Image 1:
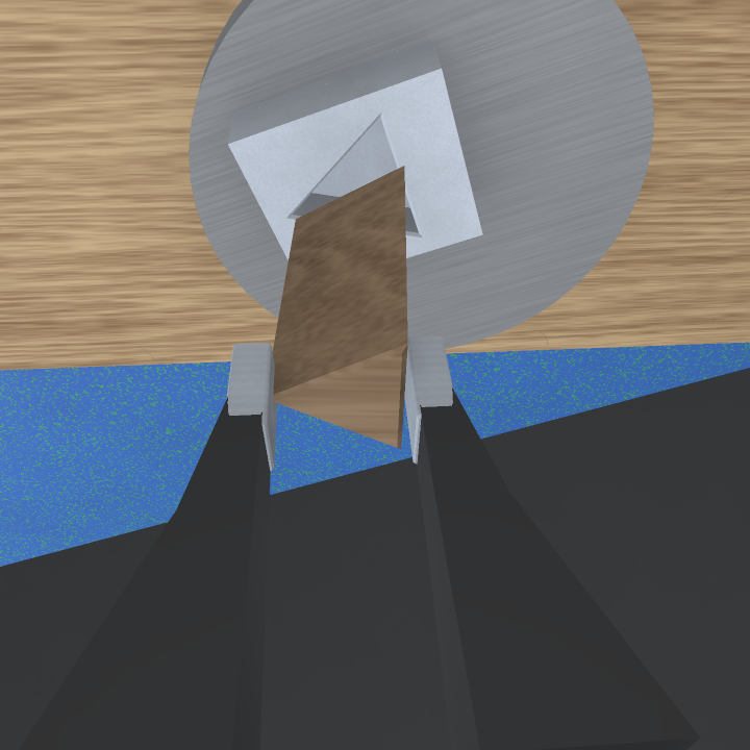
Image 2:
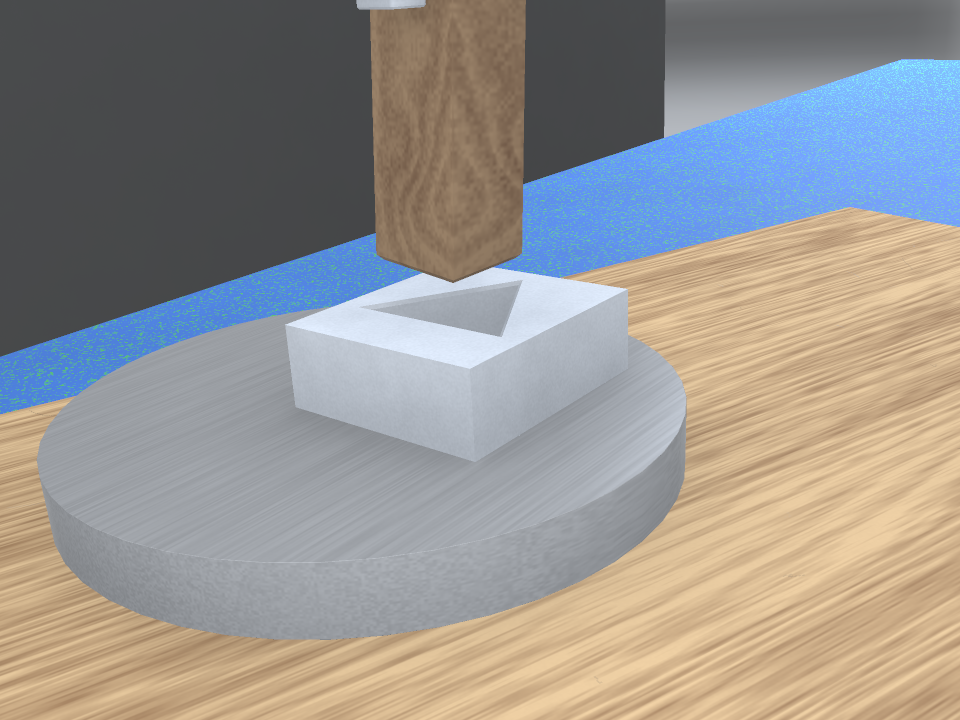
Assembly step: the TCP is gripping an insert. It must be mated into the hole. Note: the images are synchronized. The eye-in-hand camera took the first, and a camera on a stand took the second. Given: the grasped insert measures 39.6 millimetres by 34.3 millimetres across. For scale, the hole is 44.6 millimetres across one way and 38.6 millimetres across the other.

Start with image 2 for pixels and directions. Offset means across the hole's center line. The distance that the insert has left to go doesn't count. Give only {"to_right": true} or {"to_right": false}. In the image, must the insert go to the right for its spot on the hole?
{"to_right": true}
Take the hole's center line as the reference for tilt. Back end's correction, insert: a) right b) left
b
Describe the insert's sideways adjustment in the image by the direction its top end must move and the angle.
Left, 3.3°
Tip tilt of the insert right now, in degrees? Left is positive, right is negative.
+3.3°
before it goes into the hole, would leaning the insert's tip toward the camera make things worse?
yes
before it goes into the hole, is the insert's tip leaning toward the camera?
yes
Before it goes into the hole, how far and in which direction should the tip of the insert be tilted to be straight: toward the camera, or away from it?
4.1° away from the camera
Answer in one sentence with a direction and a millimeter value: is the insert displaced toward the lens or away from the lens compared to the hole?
It is displaced 3 mm away from the lens.
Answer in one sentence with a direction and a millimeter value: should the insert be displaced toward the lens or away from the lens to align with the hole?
It should be displaced 3 mm toward the lens.
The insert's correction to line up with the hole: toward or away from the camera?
Toward
